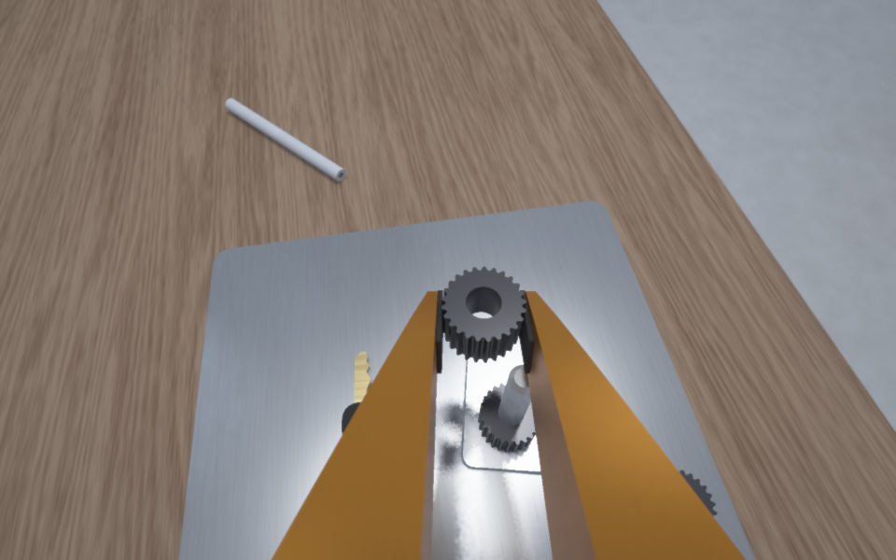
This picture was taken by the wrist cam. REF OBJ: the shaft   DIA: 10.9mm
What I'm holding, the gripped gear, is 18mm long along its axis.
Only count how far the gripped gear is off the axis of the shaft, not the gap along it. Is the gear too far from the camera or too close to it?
Too far from the camera, by 11 mm.
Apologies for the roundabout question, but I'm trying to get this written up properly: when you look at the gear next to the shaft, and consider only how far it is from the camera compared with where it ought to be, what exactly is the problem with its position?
It's too far from the camera
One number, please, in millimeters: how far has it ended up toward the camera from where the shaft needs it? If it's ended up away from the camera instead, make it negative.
-11 mm
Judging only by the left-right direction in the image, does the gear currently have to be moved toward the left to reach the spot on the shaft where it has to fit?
No
